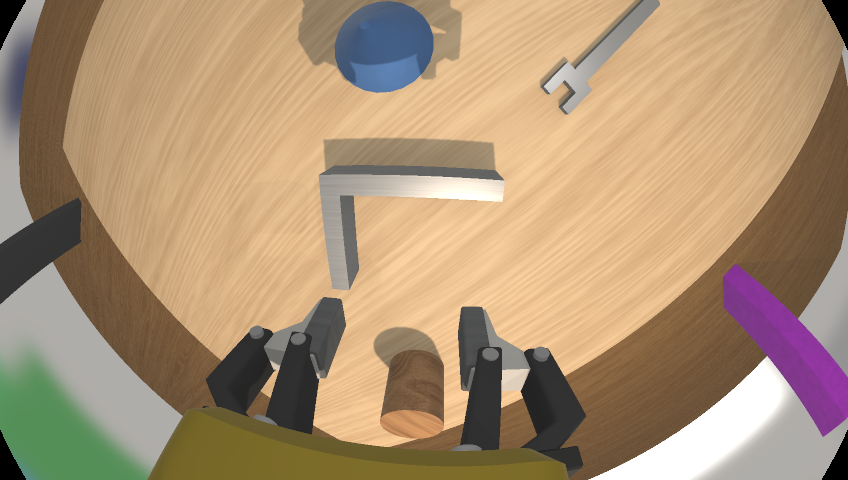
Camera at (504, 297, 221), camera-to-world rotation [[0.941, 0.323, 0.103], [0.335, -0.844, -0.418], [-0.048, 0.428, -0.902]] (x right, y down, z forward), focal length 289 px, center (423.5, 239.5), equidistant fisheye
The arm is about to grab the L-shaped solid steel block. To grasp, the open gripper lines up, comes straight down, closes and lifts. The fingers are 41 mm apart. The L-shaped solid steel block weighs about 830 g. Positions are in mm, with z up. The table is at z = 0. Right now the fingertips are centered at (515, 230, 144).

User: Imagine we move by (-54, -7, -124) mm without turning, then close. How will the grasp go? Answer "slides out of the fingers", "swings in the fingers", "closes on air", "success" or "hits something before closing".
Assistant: hits something before closing

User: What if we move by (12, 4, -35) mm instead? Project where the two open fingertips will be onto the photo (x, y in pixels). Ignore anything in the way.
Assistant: (393, 266) and (483, 270)

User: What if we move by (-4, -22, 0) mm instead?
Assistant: (326, 346) and (427, 355)

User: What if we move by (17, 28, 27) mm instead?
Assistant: (403, 327) and (569, 328)

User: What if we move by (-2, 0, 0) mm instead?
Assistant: (339, 310) and (453, 318)

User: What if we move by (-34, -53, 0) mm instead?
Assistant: (264, 363) and (341, 378)

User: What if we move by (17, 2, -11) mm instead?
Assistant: (394, 305) and (499, 309)

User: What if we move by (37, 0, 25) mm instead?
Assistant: (441, 396) and (562, 391)

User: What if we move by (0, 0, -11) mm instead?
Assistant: (352, 294) and (457, 300)
